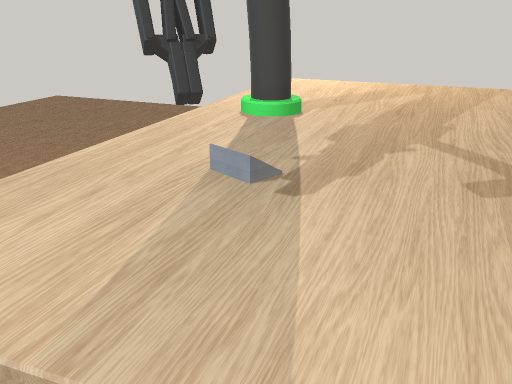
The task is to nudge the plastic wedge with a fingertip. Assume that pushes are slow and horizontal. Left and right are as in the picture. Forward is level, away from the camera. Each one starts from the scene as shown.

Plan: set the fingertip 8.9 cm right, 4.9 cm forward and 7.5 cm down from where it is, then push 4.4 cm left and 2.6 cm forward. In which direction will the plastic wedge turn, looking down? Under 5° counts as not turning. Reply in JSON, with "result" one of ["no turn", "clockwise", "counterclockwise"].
{"result": "no turn"}

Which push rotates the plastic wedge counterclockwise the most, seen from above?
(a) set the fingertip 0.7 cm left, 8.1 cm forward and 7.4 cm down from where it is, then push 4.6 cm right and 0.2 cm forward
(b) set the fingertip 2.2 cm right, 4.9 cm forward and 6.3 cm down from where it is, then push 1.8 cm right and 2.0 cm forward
(b)

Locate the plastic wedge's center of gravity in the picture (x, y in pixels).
[241, 163]

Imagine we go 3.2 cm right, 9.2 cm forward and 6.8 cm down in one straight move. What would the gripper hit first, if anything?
The plastic wedge
